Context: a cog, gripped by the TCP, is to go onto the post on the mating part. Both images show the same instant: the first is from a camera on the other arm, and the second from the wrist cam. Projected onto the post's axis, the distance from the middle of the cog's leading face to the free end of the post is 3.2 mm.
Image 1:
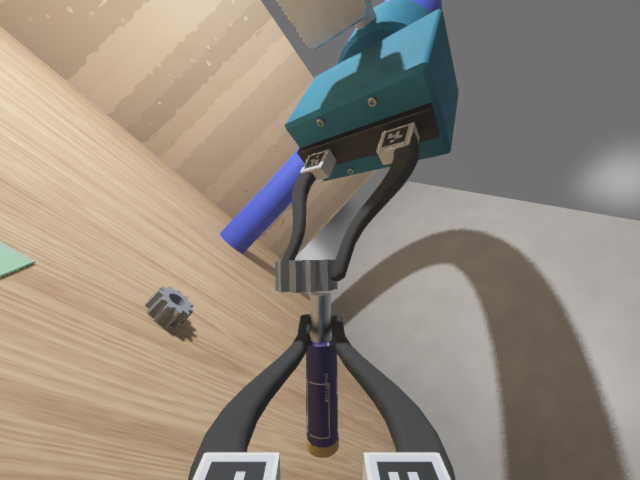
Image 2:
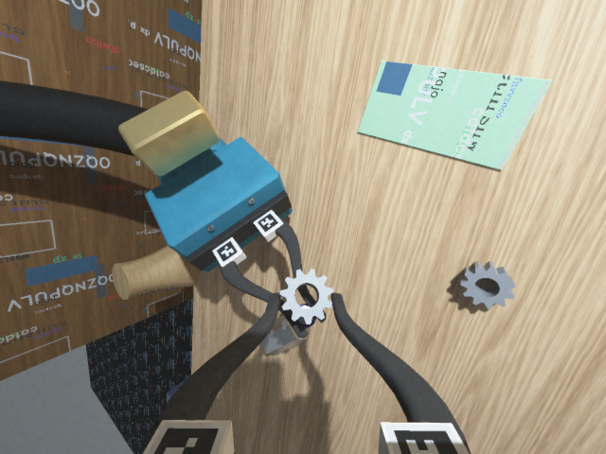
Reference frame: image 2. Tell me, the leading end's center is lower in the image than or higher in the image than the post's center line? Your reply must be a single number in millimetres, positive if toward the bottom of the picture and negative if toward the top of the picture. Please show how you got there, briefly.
Leading end at x=305, y=296, post at x=305, y=315
Gap along the axis ≈ 3.2 mm
Pushed straight on, it lands at x=305, y=297
Its miss has a component of 18.1 px toward the top of the picture
Scale that way ≈ 1.89 px/mm
Offset = 18.1 / 1.89 = 9.6 mm
So: -9.6
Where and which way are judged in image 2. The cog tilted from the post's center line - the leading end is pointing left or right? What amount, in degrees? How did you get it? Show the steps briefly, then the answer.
Leading end at x=305, y=296
10 mm back along its center line: x=306, y=295
If it were straight, that would be at x=305, y=295
The difference has a component of 0.9 px right
At about 1.95 px/mm, that's 0.9 / 1.95 = 0.5 mm
Its back end leans asin(0.5 / 10) = 3° that way, so its leading end points left
So: Left, 3°
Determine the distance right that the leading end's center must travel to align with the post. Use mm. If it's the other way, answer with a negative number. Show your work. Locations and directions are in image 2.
Leading end at x=305, y=296, post at x=305, y=315
Gap along the axis ≈ 3.2 mm
Pushed straight on, it lands at x=305, y=297
Its miss has a component of 0.6 px right
Scale that way ≈ 1.8 px/mm
Offset = 0.6 / 1.8 = 0.3 mm
So: -0.3
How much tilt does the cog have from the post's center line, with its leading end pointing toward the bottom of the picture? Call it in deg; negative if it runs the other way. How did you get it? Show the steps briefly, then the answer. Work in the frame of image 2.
Leading end at x=305, y=296
10 mm back along its center line: x=306, y=295
If it were straight, that would be at x=305, y=295
The difference has a component of 0.6 px toward the bottom of the picture
At about 2.02 px/mm, that's 0.6 / 2.02 = 0.3 mm
Its back end leans asin(0.3 / 10) = 2° that way, so its leading end points toward the top of the picture
So: -2
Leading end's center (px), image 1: x=306, y=289
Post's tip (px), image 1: x=320, y=294
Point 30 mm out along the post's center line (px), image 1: x=320, y=230
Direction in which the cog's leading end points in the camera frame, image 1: [0.03, 0.99, -0.10]
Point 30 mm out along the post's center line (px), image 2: x=305, y=314
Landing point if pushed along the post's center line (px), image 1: x=306, y=296
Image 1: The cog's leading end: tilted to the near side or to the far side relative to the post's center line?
Near side
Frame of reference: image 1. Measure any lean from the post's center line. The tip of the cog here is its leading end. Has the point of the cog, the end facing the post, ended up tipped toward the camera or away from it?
Toward the camera
